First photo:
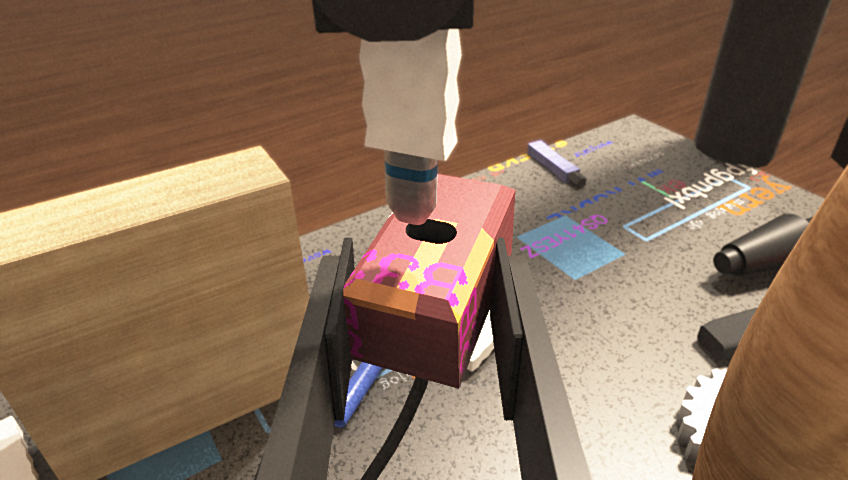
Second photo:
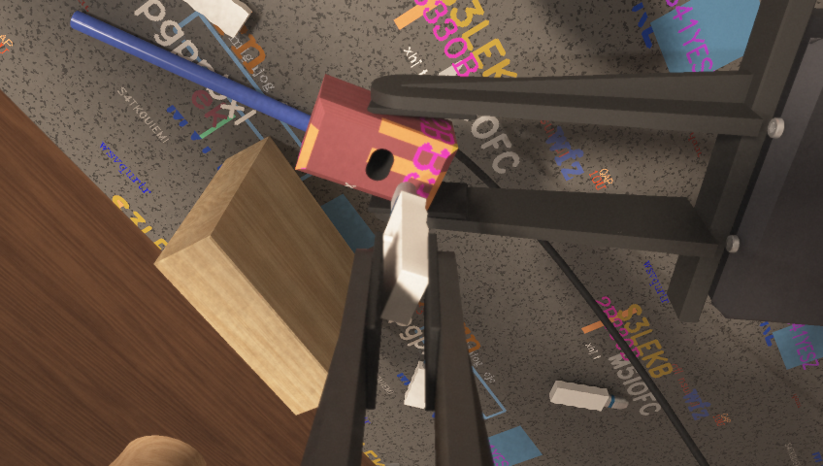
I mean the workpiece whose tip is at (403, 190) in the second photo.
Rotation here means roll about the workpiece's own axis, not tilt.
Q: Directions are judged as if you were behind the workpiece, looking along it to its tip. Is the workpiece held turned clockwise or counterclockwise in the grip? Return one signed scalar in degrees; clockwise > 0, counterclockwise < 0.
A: 18.8

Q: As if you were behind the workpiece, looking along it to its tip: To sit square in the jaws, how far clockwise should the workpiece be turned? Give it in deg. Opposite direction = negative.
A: -18.8

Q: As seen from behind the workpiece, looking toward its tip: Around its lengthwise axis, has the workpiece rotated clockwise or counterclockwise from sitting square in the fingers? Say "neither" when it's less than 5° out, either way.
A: Clockwise
